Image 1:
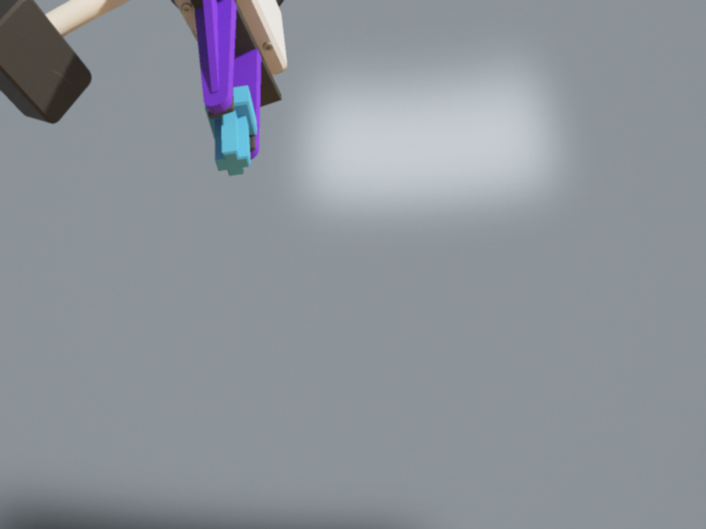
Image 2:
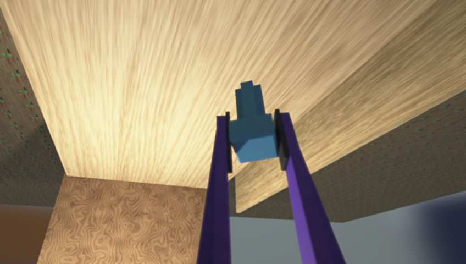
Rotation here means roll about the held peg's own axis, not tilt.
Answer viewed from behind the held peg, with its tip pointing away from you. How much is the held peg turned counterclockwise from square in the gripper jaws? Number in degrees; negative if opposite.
12
